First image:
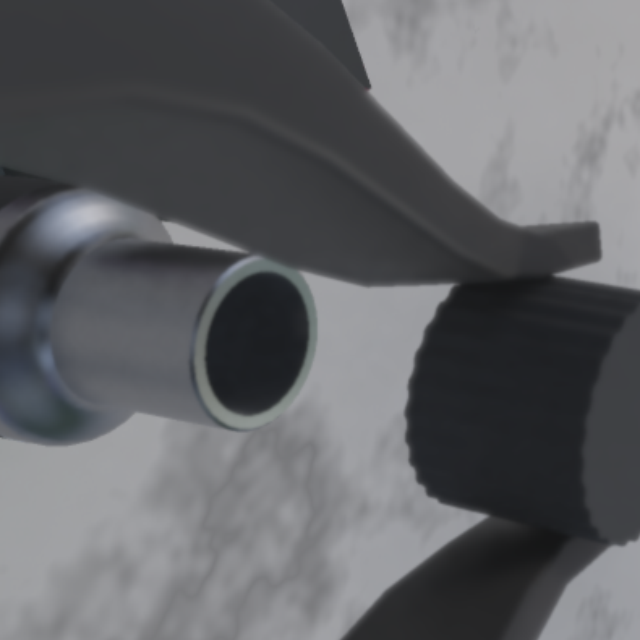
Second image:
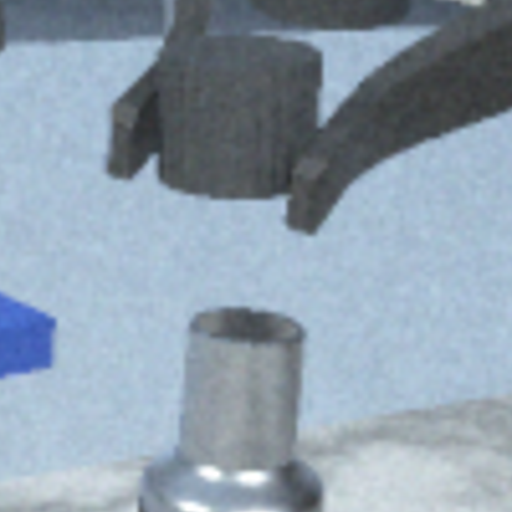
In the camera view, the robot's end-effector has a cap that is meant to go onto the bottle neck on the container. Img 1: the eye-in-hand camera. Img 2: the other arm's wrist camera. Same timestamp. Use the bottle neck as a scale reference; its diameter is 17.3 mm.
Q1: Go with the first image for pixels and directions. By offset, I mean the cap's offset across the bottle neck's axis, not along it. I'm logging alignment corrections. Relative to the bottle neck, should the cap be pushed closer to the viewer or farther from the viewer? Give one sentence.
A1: It should be pushed closer to the viewer.

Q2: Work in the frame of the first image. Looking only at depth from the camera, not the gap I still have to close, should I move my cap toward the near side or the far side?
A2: Toward the near side.

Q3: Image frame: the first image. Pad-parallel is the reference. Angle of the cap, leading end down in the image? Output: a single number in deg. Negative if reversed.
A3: -11

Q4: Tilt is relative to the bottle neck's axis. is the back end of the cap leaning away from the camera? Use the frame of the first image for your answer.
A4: yes

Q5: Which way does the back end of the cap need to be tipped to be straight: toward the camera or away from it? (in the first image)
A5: The back end needs to be tipped toward the camera.

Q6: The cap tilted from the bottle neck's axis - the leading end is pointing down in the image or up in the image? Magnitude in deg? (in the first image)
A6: Up, 2 degrees

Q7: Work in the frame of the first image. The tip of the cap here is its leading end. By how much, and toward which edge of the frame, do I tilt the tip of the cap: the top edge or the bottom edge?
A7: 2° toward the bottom edge

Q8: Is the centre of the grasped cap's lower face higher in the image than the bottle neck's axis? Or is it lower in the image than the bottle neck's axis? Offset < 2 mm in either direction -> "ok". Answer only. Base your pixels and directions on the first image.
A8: ok

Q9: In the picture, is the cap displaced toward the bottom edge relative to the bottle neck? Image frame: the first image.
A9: Yes
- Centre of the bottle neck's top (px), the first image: [259, 343]
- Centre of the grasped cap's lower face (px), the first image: [476, 384]
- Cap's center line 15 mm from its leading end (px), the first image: [616, 413]
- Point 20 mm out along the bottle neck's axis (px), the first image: [422, 368]
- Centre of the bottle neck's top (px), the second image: [247, 325]
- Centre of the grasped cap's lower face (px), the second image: [237, 177]
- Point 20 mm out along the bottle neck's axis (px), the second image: [258, 191]
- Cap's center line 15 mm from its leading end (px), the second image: [239, 71]
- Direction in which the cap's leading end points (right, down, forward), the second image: [-0.01, 0.94, 0.34]
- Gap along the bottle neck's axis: 22.8 mm
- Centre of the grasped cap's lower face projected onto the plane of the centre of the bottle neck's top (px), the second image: [225, 332]
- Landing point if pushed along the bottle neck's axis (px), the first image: [291, 355]
